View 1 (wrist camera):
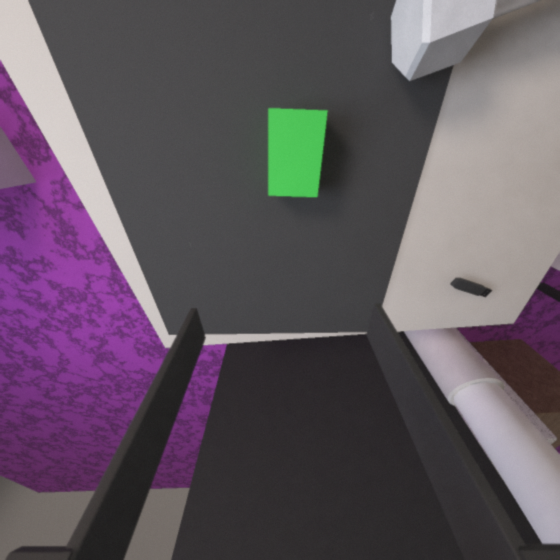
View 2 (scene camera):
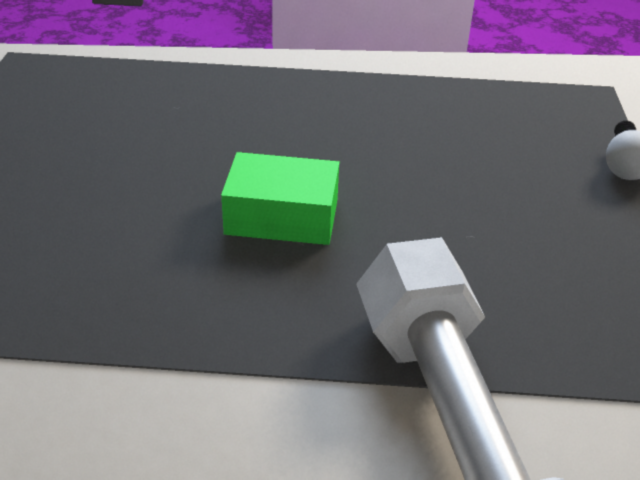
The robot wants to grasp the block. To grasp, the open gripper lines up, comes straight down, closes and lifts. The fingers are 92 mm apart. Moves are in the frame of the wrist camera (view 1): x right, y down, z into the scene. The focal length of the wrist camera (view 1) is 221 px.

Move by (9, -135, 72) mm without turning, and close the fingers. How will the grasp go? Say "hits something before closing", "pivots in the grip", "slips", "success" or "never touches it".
success
